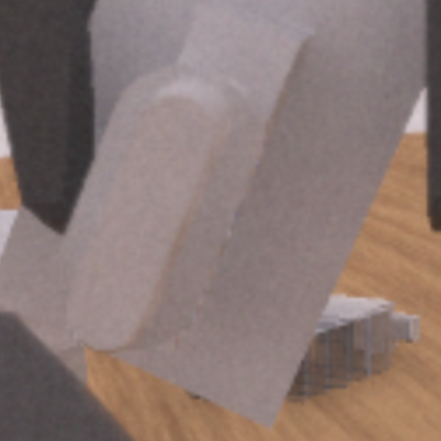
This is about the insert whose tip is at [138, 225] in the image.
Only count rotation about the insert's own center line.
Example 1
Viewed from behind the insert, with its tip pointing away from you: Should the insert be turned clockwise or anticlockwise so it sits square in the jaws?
clockwise
